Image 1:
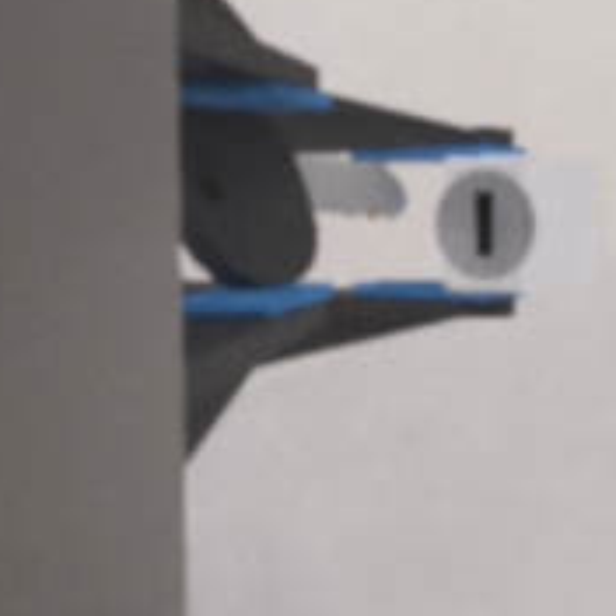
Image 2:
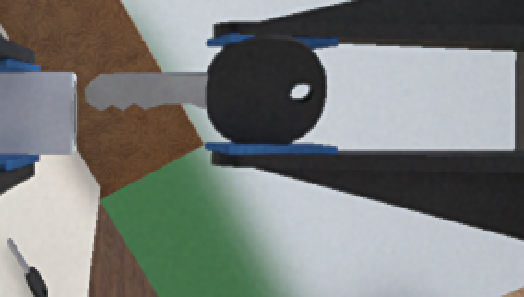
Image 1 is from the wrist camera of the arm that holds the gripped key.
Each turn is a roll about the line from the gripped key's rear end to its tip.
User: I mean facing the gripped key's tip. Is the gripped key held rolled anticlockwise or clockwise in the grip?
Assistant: Clockwise
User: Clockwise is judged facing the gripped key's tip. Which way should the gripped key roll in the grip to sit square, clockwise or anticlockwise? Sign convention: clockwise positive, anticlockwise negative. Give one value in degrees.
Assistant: -22.5
